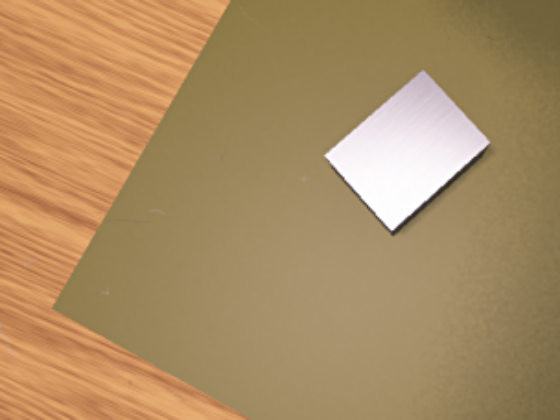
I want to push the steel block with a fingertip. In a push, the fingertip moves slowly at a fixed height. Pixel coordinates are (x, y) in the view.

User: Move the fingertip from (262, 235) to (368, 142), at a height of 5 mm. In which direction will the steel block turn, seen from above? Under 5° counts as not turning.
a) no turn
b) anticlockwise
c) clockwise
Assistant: c
